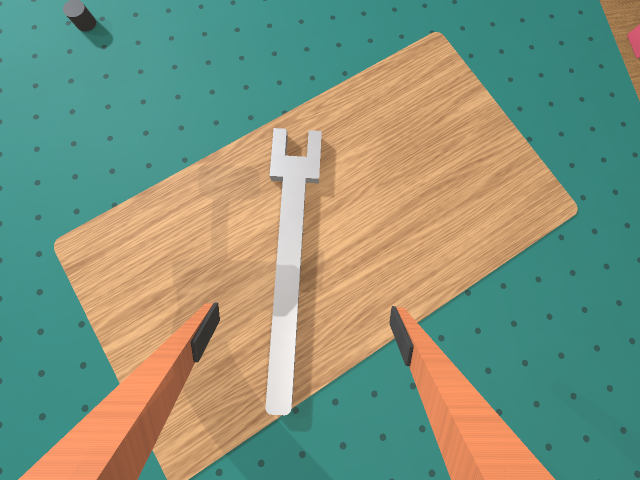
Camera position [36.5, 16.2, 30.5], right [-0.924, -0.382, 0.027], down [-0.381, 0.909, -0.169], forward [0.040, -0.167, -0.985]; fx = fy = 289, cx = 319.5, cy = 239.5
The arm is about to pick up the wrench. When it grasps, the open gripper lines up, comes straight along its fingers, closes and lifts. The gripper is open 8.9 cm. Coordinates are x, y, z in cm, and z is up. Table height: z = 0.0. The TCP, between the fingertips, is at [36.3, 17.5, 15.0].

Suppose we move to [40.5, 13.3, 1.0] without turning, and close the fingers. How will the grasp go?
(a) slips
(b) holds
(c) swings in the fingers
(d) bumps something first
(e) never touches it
b
